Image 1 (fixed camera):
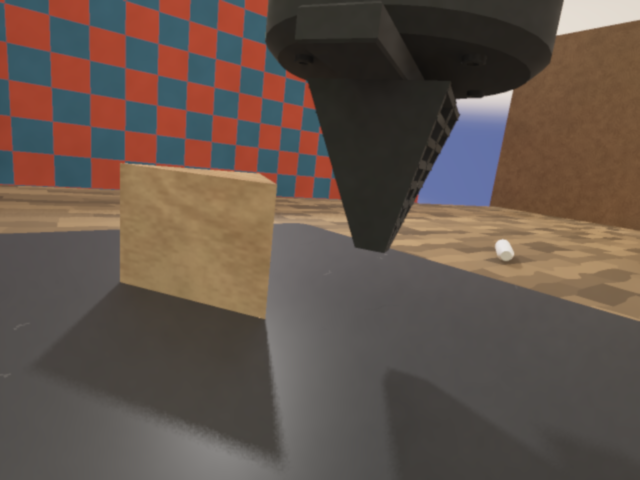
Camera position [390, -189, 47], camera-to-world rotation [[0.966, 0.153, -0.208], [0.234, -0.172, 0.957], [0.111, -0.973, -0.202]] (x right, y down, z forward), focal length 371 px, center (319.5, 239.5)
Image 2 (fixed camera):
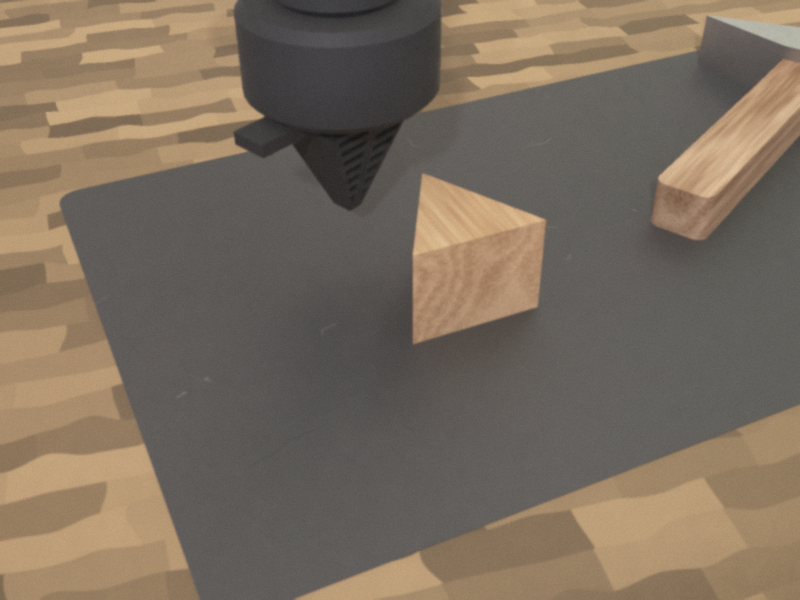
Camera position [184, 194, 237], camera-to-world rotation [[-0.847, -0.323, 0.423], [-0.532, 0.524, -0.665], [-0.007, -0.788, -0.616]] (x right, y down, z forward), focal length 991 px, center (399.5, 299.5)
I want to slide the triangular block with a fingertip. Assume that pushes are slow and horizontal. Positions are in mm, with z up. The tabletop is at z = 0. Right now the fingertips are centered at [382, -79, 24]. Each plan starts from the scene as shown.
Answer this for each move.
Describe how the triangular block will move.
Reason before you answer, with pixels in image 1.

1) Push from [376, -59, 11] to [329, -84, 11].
Center of mass: [217, 231]
Path: [355, 270] to [201, 264]
Looking along the push, its line passes 10 mm left of the center of mass.
Pushing on the left turns it clockwise.
Answer: It slides, and turns clockwise by about 40° (seen from above).

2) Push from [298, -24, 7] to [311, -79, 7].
Center of mass: [217, 231]
Path: [210, 233] to [163, 263]
Looking along the push, its line passes 18 mm right of the center of mass.
Pushing on the right turns it counterclockwise.
Answer: It slides, and turns counterclockwise by about 25° (seen from above).
